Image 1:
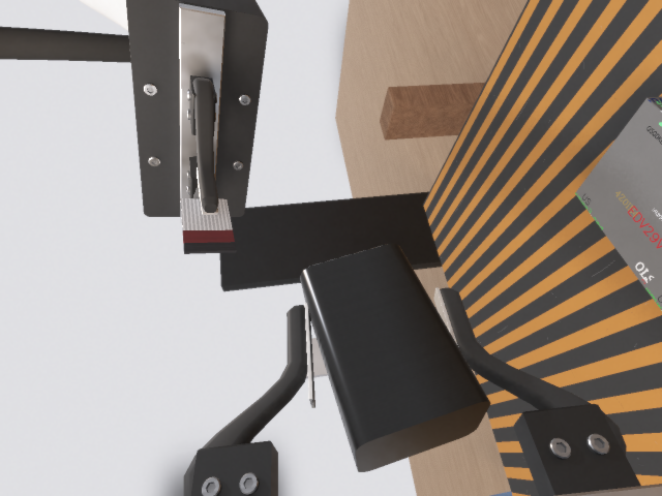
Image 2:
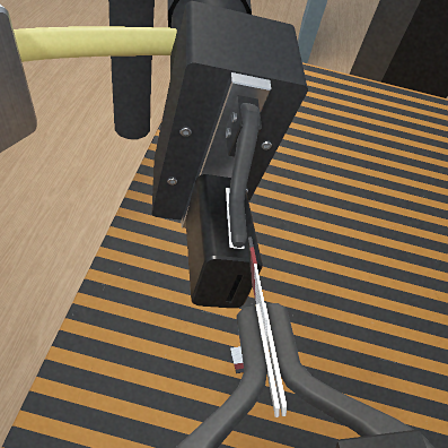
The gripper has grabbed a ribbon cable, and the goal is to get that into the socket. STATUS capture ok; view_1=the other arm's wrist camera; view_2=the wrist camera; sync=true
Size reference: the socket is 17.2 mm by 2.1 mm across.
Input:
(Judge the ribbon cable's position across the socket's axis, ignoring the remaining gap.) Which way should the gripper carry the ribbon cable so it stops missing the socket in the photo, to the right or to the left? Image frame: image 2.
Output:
It should carry it to the left.
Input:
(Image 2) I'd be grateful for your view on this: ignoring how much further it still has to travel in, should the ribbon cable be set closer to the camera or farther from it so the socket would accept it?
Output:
farther
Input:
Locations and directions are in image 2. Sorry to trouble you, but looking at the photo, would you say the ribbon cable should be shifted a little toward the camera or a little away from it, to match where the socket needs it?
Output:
away
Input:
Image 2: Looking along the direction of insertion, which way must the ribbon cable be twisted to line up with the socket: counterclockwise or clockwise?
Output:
clockwise
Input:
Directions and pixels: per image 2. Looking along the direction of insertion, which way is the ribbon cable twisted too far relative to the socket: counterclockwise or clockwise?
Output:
counterclockwise
